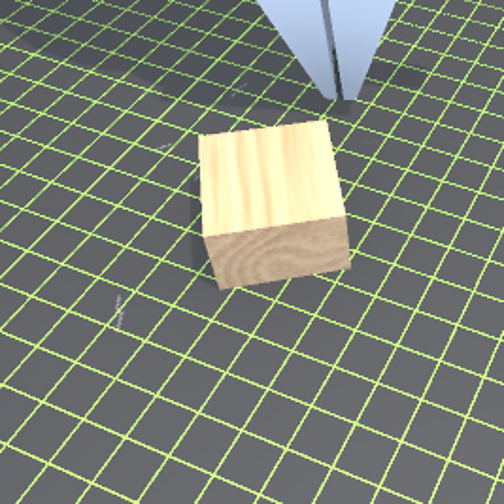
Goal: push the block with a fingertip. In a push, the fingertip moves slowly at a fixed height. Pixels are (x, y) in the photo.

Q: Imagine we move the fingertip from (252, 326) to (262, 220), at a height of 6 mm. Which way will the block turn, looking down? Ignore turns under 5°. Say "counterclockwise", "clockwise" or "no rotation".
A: clockwise
